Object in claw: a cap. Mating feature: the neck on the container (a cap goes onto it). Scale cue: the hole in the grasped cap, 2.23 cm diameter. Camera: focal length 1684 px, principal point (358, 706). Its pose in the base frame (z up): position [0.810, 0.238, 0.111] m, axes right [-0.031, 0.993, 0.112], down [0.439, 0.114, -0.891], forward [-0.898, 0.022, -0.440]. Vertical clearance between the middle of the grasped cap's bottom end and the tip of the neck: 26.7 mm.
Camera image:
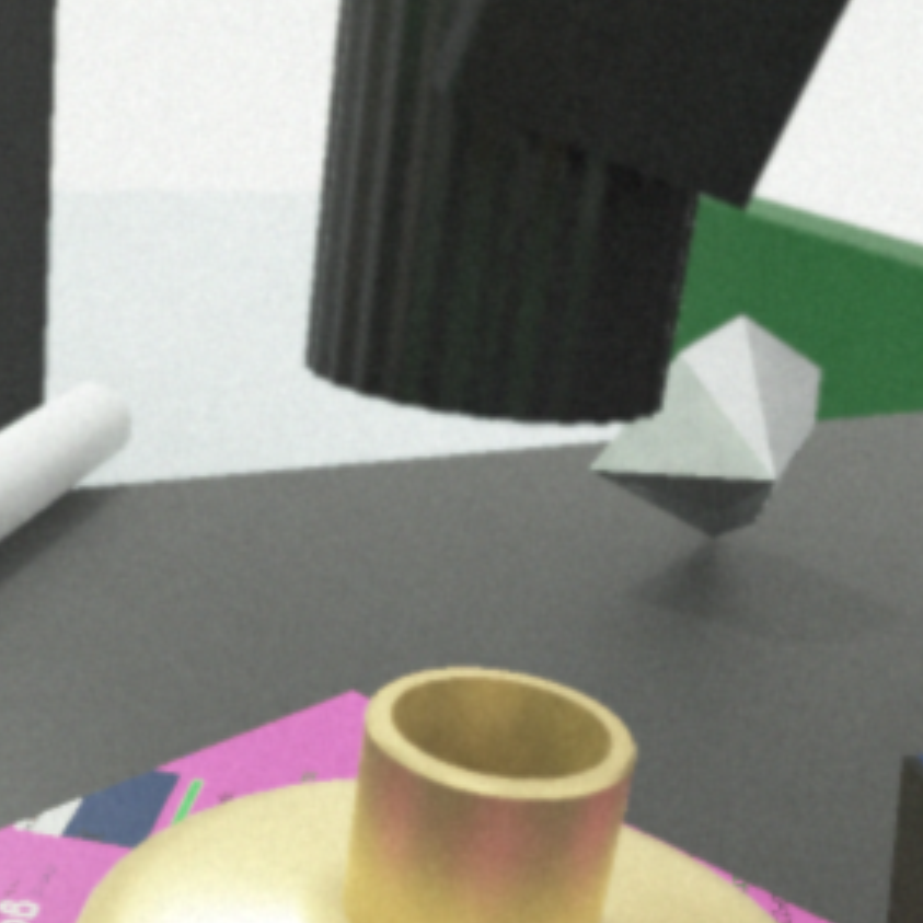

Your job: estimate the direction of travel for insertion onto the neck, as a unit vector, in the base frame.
[0.00, 0.00, -1.00]
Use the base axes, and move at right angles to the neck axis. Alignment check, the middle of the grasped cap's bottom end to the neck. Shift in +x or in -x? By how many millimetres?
+x, 1 mm
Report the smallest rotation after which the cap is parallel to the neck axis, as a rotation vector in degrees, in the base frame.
[0, 4, 0]
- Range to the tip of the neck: 13.2 cm
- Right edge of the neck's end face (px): (631, 746)
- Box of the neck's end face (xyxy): [371, 668, 631, 790]
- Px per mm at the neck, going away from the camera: 5.6
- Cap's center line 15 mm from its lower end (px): (512, 163)
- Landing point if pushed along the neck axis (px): (433, 714)
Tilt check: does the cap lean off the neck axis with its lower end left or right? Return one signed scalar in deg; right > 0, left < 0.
0.7
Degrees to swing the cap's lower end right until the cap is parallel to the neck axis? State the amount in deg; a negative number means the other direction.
-0.7
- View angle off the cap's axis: 79.1°
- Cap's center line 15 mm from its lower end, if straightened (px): (514, 164)
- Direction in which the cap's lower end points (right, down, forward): [-0.11, 0.92, 0.38]
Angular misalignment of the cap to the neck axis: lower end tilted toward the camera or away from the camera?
Toward
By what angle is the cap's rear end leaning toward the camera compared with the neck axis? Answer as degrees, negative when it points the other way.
-3.9
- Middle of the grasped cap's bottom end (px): (482, 381)
